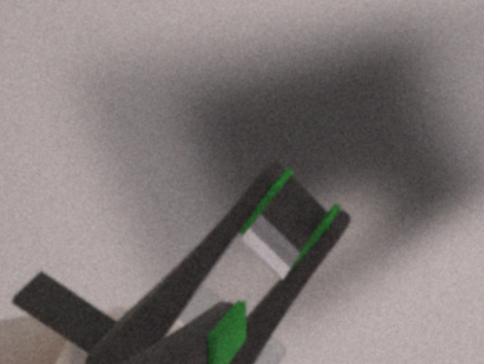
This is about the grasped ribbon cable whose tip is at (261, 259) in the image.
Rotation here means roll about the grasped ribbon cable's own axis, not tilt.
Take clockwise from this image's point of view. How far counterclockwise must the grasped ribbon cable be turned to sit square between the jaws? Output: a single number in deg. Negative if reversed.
13
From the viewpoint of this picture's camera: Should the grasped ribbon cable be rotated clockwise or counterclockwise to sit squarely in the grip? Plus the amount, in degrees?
counterclockwise, 13°
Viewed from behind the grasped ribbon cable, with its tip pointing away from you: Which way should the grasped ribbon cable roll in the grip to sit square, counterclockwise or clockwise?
clockwise
